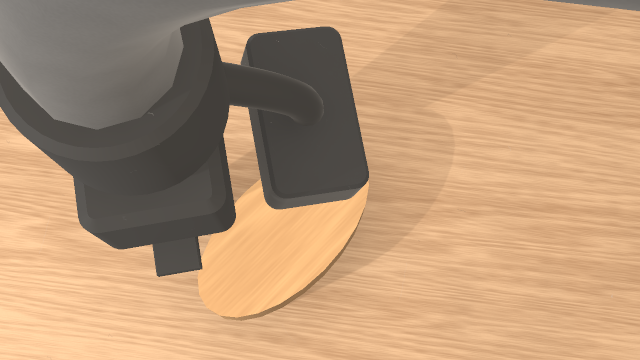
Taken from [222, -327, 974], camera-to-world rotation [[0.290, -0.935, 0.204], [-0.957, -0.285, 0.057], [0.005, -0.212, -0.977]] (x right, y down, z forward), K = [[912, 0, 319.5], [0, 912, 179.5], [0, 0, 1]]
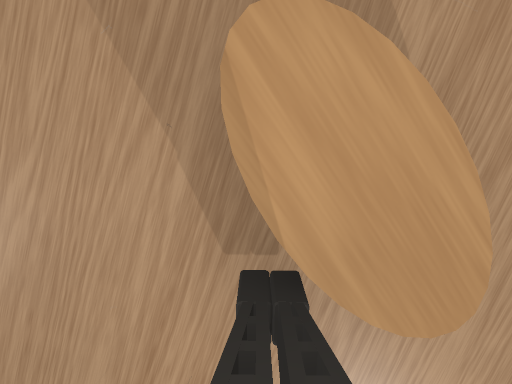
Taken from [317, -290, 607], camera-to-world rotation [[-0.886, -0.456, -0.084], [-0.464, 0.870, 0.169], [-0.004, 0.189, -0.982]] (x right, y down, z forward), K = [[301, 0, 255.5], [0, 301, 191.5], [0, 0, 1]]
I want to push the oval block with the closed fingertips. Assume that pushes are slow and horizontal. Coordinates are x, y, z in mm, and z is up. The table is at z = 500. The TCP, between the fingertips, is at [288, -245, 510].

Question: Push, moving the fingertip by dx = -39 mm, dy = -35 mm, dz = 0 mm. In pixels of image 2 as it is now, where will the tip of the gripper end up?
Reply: [418, 251]

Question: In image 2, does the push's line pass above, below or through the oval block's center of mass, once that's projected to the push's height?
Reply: Below it

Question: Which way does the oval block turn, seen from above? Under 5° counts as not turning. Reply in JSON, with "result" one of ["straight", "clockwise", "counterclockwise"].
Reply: {"result": "counterclockwise"}
